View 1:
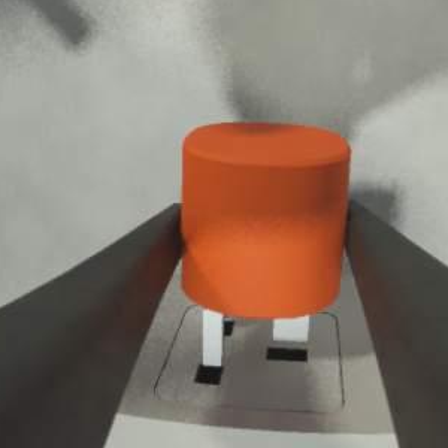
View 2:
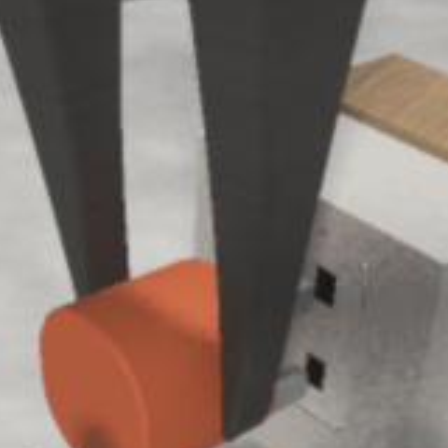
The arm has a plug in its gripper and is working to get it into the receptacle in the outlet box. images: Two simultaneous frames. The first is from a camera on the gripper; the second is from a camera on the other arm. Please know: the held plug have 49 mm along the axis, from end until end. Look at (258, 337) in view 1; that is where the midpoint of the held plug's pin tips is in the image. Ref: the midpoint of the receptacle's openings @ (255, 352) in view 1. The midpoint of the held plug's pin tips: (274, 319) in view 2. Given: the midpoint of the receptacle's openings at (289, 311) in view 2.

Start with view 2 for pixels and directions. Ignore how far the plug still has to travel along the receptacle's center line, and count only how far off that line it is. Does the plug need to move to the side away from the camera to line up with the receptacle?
No
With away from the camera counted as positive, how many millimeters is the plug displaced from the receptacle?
0.9 mm
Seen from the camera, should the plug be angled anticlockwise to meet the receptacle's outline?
No
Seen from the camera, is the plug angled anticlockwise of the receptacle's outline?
Yes
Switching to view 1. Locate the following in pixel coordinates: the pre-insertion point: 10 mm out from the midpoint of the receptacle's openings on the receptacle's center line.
(256, 317)
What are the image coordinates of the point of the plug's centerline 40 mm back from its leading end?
(265, 180)
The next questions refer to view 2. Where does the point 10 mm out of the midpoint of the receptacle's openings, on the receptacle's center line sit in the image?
(255, 326)
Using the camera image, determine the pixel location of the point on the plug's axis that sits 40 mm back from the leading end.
(127, 385)
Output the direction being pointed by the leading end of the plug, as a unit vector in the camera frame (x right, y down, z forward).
[0.75, -0.38, 0.54]
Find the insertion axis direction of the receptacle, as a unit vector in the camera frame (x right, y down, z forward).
[0.75, -0.39, 0.54]
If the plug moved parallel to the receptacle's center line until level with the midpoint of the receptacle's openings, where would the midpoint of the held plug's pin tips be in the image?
(287, 313)
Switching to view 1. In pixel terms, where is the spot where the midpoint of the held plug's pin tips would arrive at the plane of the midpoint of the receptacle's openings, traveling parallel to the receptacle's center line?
(257, 350)
